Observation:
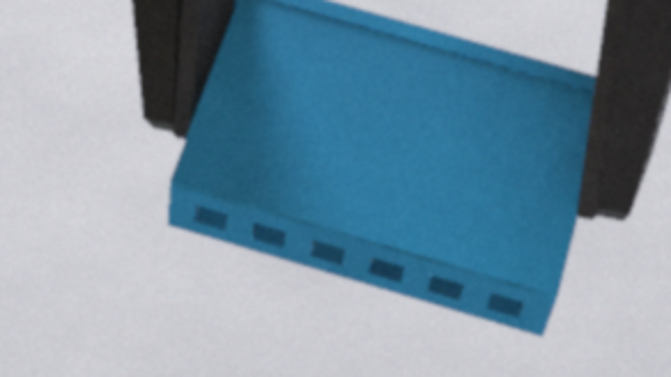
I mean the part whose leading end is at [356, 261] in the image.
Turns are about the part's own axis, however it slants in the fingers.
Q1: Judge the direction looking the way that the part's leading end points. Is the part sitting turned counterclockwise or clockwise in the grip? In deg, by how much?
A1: counterclockwise, 9.6°
